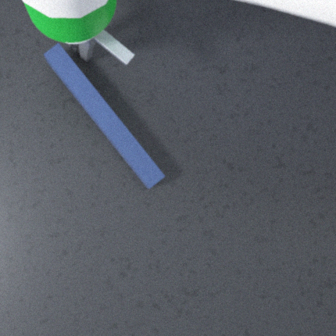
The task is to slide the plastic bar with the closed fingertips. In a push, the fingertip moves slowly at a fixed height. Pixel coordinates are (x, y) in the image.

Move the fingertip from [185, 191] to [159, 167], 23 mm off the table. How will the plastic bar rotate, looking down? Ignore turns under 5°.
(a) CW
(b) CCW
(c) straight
c
